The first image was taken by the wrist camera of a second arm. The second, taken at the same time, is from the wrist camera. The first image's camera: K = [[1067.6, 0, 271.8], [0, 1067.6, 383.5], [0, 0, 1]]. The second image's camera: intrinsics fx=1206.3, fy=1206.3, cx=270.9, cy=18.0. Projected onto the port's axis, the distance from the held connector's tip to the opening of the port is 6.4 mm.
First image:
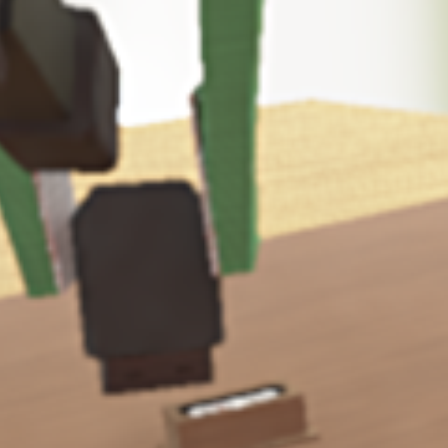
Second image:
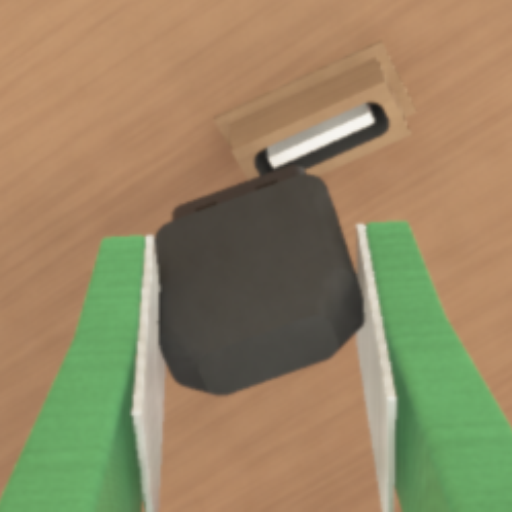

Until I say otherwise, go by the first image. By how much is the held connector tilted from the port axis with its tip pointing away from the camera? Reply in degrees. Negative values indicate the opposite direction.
-3.3

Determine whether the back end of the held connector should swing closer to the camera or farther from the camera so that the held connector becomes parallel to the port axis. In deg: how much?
3.3° closer

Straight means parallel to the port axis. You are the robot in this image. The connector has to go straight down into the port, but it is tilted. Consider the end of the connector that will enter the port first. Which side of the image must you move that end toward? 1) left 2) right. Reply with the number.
2

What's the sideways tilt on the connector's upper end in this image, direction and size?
Right, 3.0°

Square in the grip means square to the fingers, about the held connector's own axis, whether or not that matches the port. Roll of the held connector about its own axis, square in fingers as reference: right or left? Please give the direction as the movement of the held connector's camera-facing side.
Right

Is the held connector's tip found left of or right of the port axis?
Left

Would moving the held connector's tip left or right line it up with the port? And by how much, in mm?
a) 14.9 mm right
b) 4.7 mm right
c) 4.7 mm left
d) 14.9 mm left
a

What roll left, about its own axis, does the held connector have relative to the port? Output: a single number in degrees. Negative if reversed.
7.2

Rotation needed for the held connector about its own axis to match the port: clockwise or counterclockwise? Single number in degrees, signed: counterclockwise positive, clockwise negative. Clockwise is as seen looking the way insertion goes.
7.2

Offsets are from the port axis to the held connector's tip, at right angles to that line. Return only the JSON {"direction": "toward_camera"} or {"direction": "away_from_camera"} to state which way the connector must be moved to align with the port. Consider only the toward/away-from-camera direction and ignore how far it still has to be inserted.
{"direction": "away_from_camera"}

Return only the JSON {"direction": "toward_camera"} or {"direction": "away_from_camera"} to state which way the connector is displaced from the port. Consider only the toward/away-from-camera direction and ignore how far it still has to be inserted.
{"direction": "toward_camera"}
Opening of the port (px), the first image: (232, 399)
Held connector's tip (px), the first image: (158, 386)
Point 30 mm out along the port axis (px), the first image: (215, 261)
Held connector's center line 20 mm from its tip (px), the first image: (149, 290)
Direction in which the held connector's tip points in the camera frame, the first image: [0.06, 0.96, 0.28]
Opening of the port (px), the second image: (321, 142)
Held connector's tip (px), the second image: (240, 200)
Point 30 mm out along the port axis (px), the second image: (344, 249)
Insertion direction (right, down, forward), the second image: [-0.07, -0.42, 0.91]
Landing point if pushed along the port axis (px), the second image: (239, 179)
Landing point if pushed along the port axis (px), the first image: (162, 415)

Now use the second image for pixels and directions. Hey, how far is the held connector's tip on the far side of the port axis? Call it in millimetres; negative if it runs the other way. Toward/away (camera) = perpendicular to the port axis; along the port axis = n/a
4.7

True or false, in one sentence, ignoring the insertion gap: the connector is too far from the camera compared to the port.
True, it is too far from the camera.
